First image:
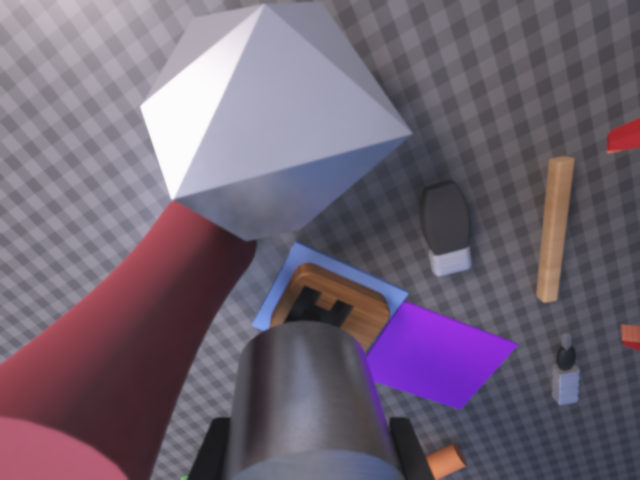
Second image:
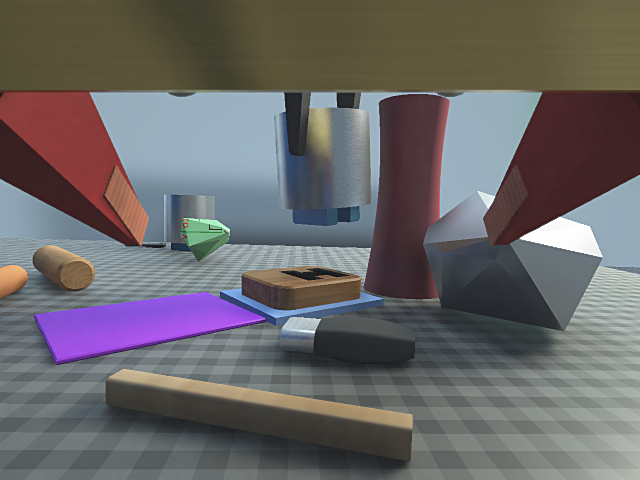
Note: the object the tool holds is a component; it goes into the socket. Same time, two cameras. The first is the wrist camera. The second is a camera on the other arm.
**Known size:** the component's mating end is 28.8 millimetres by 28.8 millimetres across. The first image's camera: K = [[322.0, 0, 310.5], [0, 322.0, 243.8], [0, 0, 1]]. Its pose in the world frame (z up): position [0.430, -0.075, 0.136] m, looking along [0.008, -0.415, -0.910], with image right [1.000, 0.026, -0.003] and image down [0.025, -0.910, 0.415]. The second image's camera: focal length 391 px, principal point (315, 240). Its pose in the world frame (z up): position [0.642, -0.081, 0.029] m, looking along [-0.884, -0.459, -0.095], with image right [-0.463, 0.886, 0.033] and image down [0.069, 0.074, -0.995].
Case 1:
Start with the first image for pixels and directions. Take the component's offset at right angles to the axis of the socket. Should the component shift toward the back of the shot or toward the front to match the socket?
Toward the back
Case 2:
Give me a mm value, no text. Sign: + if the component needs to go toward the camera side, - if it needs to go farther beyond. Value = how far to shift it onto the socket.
-3.6
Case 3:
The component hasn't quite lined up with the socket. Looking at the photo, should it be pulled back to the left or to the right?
It should be pulled back to the right.
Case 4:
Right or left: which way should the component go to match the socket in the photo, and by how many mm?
Right, 7.6 mm
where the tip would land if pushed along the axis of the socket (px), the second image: (324, 272)
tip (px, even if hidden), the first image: (302, 350)
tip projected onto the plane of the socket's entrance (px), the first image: (303, 311)
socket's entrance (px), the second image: (313, 273)
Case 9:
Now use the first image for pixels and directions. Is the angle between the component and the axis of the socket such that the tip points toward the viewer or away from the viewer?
toward
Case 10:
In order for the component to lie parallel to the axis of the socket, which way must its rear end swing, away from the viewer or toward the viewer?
toward
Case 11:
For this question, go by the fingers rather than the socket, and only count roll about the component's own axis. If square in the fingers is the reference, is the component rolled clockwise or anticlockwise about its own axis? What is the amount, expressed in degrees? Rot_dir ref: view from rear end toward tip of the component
19° clockwise
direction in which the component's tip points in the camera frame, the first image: [-0.09, -0.45, 0.89]
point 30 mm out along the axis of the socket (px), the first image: (318, 354)
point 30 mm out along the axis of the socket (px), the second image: (315, 223)
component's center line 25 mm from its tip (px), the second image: (324, 180)
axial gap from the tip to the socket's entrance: 30.9 mm
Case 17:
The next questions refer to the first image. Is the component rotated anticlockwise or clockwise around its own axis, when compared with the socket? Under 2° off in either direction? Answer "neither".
anticlockwise
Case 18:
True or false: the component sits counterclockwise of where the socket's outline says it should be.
True.
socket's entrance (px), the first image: (317, 316)
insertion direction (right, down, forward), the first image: [0.00, -0.41, 0.91]
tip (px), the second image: (326, 222)
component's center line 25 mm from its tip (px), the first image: (306, 395)
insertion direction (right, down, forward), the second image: [-0.03, 0.99, 0.10]
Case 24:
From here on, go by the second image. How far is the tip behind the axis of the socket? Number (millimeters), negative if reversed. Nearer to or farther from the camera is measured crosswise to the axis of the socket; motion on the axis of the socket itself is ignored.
5.3
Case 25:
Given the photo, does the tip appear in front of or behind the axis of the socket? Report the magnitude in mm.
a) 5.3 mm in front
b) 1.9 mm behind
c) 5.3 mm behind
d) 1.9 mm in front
c
